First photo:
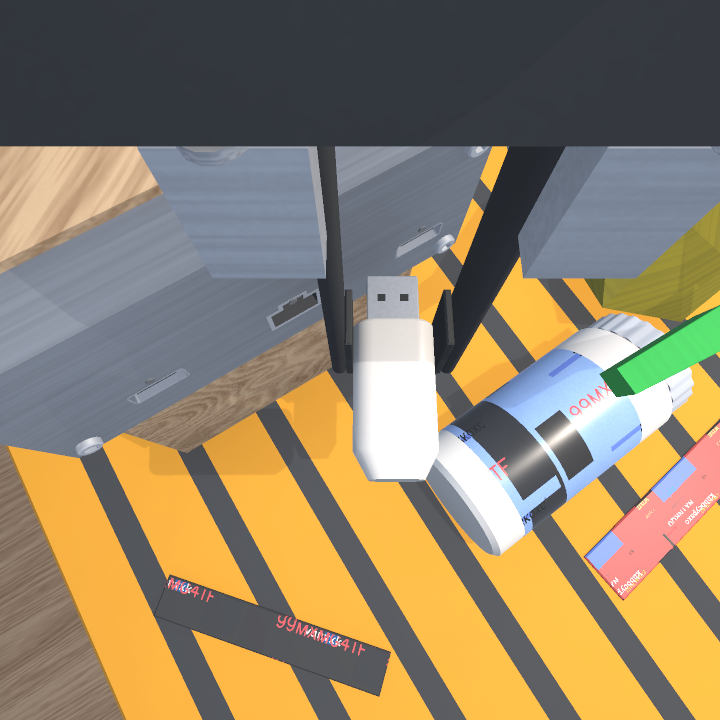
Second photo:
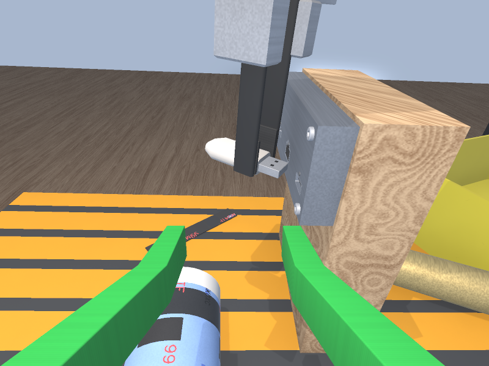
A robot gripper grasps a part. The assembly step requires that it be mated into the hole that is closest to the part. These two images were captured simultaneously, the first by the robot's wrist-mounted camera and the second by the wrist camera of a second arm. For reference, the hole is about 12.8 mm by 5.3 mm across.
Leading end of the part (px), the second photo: (283, 170)
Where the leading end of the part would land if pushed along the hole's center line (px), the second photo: (294, 170)
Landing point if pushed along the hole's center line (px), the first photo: (378, 262)
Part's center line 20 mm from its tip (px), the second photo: (250, 158)
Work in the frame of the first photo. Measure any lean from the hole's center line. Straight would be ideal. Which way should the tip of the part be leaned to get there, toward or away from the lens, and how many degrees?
Toward the lens, 15°
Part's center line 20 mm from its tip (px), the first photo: (393, 358)
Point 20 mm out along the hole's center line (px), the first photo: (465, 304)
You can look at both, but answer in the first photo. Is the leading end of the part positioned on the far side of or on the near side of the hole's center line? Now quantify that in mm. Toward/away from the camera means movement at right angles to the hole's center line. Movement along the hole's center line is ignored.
4.6 mm to the near side
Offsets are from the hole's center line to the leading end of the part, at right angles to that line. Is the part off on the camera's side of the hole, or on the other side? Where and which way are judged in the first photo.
the camera's side
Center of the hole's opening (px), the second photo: (298, 183)
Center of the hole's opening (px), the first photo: (418, 240)
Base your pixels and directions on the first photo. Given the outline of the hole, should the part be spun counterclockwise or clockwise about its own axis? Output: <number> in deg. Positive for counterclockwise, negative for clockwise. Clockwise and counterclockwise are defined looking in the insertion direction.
0
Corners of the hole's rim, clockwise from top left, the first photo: (398, 247), (441, 222), (438, 234), (396, 257)
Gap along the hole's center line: 5.7 mm
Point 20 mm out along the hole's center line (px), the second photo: (257, 182)
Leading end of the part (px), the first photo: (391, 280)
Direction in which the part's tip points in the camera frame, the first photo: [0.00, -0.94, 0.33]
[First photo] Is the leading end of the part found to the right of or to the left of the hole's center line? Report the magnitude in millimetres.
10.8 mm left
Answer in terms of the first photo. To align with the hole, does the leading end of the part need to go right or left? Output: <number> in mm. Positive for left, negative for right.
-10.8
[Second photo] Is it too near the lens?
No
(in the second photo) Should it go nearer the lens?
Yes
